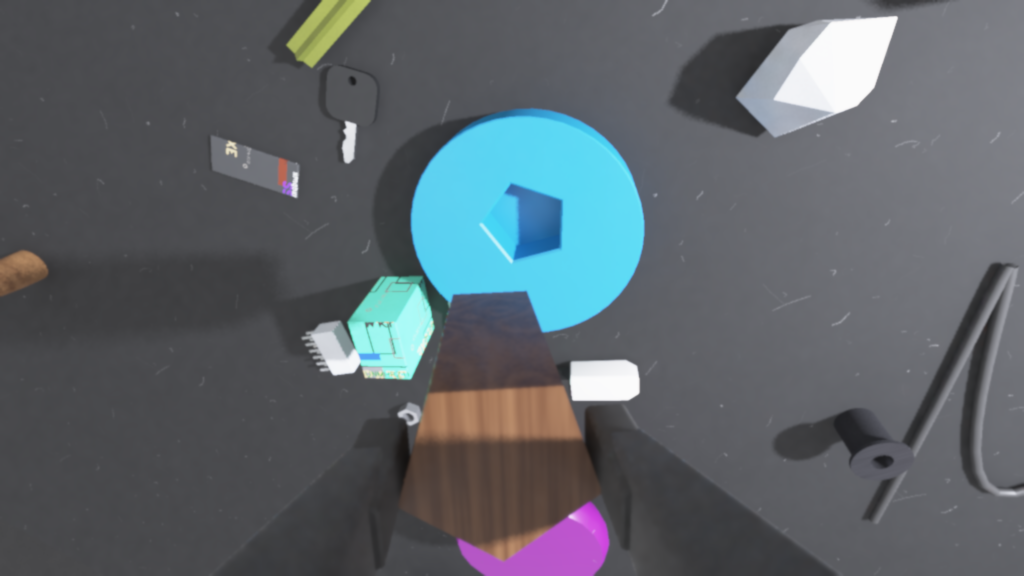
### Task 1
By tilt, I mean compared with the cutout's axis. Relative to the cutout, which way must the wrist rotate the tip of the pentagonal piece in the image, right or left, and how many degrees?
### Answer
Right, 6 degrees
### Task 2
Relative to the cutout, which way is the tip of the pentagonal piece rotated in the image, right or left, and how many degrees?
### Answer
Left, 6 degrees
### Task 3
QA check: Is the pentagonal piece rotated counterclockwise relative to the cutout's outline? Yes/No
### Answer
Yes
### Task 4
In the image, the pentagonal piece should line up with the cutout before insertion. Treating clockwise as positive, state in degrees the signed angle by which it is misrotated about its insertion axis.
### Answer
-19°
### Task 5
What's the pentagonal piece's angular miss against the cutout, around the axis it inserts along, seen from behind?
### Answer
19 degrees counterclockwise
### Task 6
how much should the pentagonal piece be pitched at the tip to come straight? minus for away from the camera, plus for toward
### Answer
+19°
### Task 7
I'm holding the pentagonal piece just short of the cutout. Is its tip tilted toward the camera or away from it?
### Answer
Away from the camera.
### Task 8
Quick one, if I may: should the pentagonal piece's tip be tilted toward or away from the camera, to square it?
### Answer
Toward
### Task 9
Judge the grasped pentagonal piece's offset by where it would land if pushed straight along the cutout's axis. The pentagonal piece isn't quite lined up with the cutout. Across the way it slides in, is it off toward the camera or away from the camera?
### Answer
away
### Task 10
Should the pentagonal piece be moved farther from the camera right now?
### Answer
No
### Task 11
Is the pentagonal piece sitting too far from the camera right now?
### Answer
Yes
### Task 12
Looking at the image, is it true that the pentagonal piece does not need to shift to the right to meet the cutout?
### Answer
No
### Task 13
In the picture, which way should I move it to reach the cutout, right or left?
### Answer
right
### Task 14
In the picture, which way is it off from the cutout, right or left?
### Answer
left
